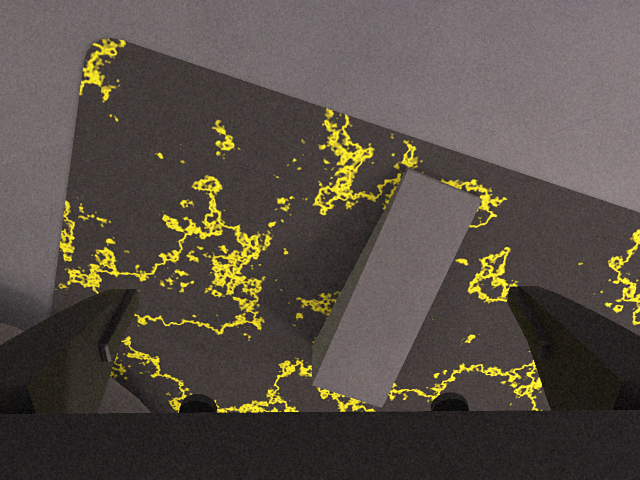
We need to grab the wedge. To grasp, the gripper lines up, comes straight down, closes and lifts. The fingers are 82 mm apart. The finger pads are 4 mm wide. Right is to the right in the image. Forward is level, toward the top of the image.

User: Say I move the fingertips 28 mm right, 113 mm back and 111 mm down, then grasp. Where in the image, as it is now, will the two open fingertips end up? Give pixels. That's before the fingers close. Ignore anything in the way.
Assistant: [295, 362] and [462, 361]

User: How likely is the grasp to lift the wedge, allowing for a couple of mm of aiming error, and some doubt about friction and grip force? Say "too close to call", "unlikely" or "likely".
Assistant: too close to call
